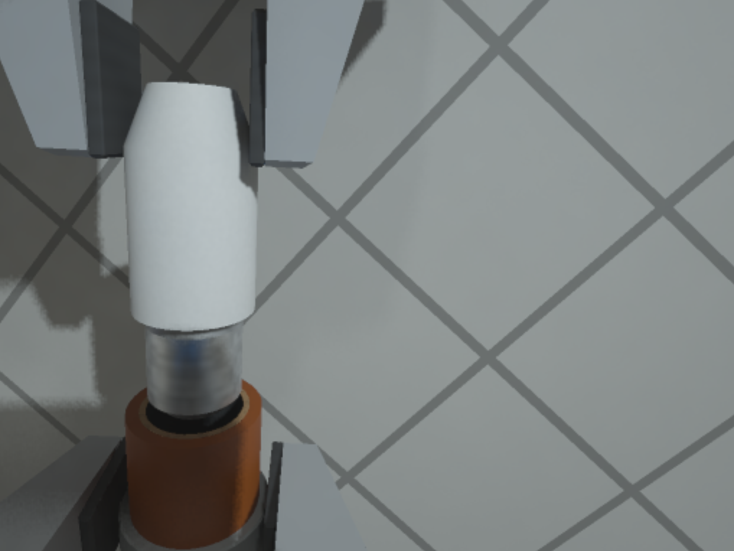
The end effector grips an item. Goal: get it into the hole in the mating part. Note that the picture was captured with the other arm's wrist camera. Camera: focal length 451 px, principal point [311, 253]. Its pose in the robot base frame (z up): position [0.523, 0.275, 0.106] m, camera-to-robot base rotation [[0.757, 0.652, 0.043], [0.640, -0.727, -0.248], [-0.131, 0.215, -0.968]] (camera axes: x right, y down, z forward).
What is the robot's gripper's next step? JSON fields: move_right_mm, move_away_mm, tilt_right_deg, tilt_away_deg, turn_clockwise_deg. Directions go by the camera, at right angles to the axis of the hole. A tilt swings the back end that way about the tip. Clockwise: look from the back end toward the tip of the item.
{"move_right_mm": 0.0, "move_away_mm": 0.0, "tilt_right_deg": 0, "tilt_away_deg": 0, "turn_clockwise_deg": 0}
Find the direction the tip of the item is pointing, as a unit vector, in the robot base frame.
[0.60, -0.80, -0.02]
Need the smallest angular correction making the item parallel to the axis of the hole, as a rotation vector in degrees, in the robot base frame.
[0, 0, 0]
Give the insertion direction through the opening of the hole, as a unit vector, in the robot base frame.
[0.60, -0.80, -0.02]
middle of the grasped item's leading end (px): [195, 400]
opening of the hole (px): [195, 404]
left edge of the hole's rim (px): [145, 409]
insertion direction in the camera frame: [-0.05, 0.97, 0.24]
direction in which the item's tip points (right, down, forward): [-0.05, 0.97, 0.24]
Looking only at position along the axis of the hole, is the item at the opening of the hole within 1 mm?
yes
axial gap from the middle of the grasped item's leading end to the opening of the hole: 1 mm
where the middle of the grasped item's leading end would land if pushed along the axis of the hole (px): [195, 404]
